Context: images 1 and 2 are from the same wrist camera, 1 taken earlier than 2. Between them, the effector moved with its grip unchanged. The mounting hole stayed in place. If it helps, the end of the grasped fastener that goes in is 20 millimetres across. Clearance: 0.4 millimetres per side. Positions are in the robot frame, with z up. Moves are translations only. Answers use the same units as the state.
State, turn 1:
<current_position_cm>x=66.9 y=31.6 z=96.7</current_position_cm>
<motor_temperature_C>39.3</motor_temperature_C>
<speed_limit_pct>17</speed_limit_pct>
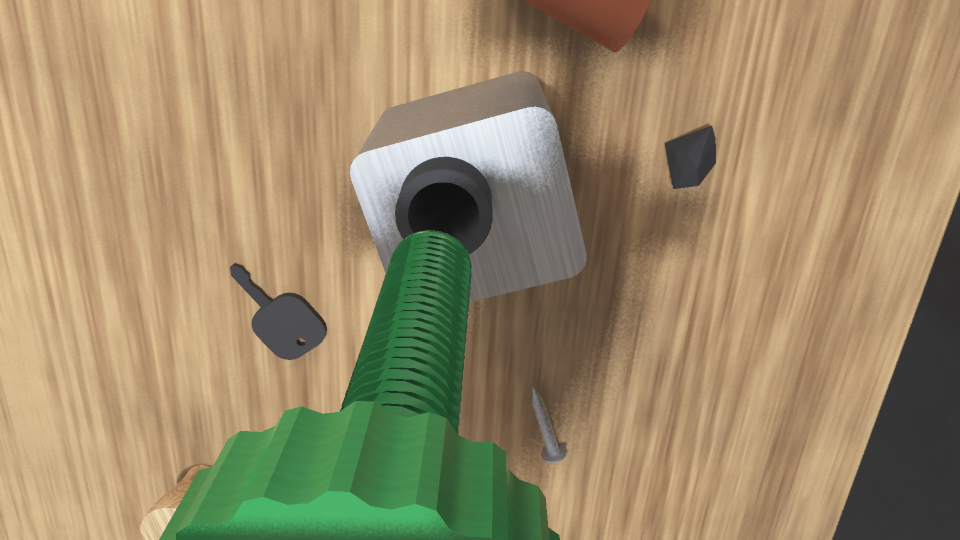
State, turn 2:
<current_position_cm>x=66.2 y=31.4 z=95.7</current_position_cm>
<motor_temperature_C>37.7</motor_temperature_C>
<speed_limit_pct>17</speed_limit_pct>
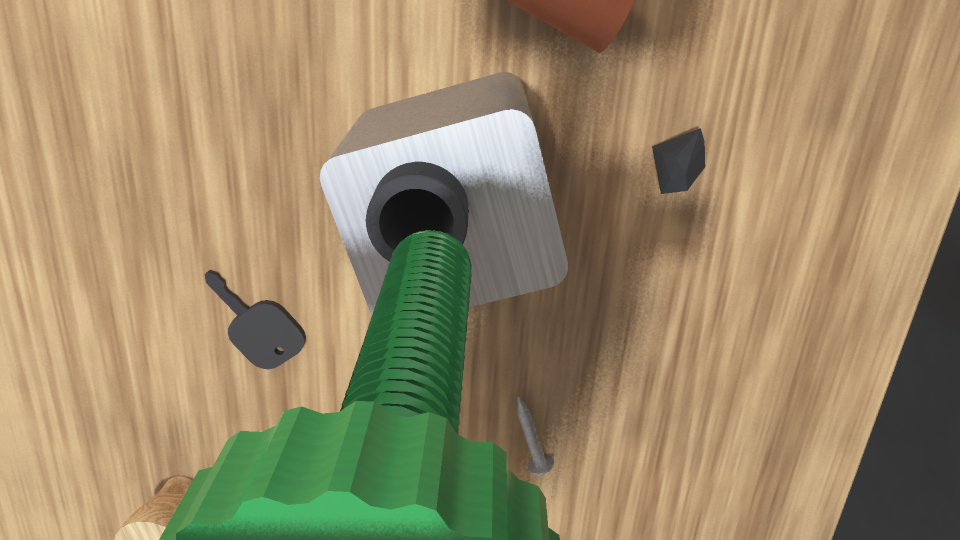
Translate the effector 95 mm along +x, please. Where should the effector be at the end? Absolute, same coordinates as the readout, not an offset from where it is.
x=75.7 y=31.4 z=95.7
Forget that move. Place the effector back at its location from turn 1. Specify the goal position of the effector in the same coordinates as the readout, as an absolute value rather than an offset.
x=66.9 y=31.6 z=96.7
